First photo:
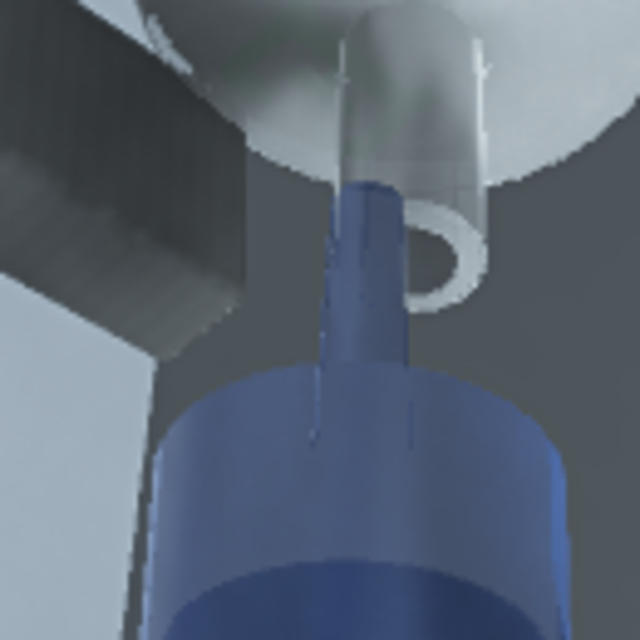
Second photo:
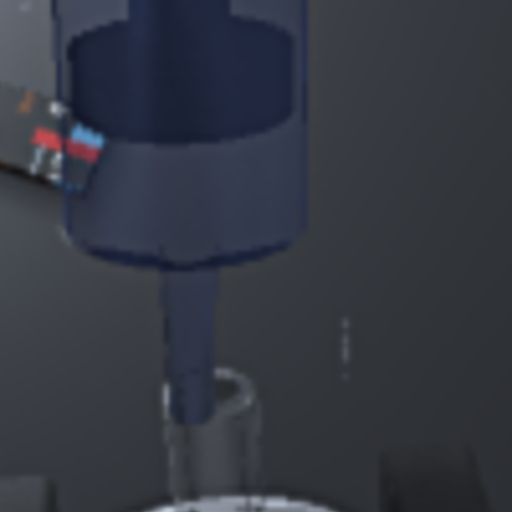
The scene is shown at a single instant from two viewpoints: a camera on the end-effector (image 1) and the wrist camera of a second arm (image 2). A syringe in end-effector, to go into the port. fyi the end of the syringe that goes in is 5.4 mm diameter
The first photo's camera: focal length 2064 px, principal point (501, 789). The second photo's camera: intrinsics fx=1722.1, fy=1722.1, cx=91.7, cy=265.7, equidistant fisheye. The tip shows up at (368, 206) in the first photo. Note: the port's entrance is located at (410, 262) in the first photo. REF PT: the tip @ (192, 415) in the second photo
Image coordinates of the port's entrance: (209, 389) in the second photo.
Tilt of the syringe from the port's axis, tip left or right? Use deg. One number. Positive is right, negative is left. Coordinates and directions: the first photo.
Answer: 0

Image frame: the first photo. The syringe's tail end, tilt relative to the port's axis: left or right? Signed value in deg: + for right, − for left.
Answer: 0

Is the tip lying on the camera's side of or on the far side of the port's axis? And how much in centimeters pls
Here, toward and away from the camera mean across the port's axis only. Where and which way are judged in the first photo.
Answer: camera's side, 0.48 cm

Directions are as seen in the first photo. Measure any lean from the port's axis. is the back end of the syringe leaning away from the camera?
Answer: yes

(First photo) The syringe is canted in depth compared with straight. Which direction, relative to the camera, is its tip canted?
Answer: Toward the camera
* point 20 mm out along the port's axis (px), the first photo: (408, 519)
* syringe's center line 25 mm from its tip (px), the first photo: (359, 560)
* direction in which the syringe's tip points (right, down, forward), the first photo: [-0.01, -0.89, 0.45]
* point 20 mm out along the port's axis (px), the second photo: (192, 208)
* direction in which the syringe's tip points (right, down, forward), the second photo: [0.05, 0.91, 0.40]
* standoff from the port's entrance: 0.03 cm
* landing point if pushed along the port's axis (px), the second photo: (192, 418)
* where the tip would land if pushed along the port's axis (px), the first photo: (368, 202)
